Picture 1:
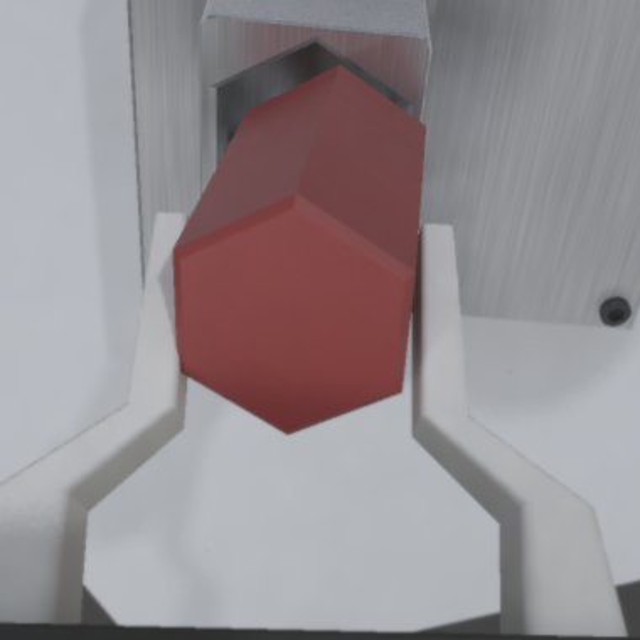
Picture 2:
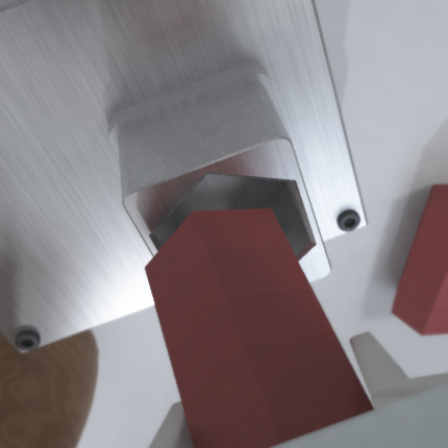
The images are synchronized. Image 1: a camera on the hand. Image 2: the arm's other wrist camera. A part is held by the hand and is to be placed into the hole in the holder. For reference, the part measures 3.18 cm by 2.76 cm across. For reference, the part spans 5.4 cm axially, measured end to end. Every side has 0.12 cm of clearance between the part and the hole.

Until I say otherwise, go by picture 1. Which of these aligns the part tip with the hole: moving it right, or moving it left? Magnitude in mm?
Left, 4 mm
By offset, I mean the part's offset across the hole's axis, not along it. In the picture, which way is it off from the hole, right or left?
right
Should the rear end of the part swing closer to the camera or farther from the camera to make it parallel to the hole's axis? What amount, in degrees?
Farther, 6 degrees
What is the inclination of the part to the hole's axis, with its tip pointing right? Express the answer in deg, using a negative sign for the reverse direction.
5
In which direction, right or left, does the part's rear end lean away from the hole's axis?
Left
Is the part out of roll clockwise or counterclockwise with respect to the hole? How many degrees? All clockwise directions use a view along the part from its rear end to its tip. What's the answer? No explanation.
Counterclockwise, 2 degrees
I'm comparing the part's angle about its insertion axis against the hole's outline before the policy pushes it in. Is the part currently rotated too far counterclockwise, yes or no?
Yes.
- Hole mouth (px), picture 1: (308, 151)
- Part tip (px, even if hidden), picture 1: (334, 166)
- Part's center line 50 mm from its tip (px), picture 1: (294, 311)
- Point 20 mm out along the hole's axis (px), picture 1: (303, 212)
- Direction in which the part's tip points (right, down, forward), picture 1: [0.08, -0.58, 0.81]
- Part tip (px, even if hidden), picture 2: (219, 258)
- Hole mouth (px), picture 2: (236, 239)
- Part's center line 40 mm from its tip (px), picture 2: (284, 419)
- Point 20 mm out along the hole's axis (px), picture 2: (254, 304)
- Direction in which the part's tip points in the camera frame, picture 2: [-0.34, -0.68, 0.65]
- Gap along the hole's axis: 4 mm
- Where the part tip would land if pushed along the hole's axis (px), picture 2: (217, 246)
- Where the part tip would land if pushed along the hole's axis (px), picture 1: (335, 154)
